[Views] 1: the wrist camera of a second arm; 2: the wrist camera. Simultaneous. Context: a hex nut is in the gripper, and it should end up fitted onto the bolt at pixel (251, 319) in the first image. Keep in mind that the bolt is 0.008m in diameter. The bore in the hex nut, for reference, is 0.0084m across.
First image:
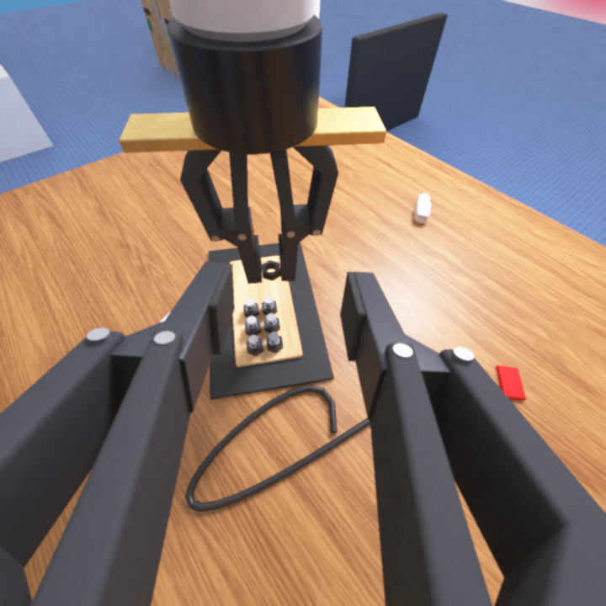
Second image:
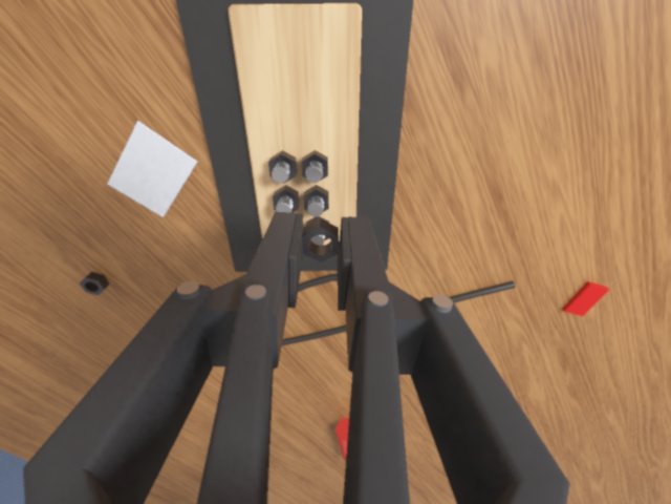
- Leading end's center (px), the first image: (271, 273)
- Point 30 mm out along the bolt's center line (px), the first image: (246, 297)
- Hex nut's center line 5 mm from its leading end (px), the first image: (270, 269)
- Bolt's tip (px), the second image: (283, 210)
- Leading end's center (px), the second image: (321, 235)
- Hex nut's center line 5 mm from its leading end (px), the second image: (320, 242)
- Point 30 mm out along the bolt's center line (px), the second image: (274, 242)
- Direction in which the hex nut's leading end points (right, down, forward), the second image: [-0.01, -0.55, 0.83]
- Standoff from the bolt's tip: 41.3 mm
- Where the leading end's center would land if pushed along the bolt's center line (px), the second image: (323, 191)
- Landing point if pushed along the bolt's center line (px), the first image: (274, 306)

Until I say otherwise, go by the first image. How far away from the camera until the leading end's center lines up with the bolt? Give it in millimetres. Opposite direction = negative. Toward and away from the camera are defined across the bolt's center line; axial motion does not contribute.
-9.5

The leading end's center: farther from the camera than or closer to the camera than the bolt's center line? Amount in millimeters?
9.5 mm farther

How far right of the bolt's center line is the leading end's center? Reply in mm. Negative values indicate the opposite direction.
20.3

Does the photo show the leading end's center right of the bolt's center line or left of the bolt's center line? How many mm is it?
20.3 mm right

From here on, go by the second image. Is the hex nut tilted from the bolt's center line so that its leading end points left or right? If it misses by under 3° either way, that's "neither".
neither
